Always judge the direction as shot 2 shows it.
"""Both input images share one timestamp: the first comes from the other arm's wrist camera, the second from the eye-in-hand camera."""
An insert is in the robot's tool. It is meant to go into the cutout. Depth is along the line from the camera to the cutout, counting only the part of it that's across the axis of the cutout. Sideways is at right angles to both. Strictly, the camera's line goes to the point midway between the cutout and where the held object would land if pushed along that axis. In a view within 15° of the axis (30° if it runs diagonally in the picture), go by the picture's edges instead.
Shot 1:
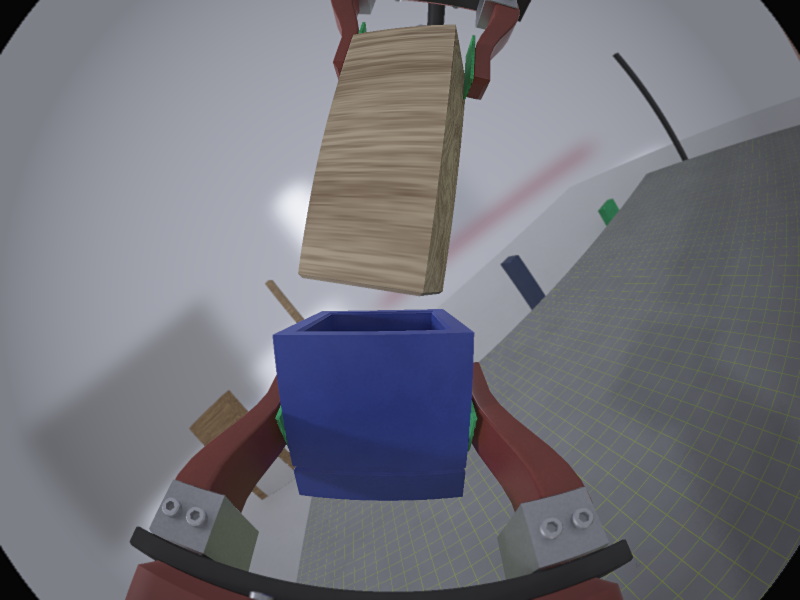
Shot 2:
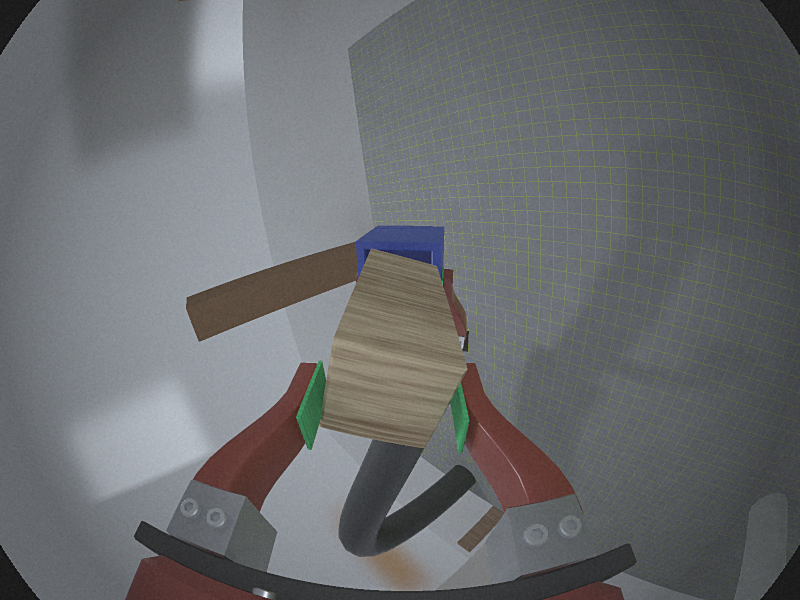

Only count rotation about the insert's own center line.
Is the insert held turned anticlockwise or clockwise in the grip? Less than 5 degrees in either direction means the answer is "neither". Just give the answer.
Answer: Clockwise
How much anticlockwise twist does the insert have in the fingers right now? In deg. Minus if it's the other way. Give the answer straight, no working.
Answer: -16
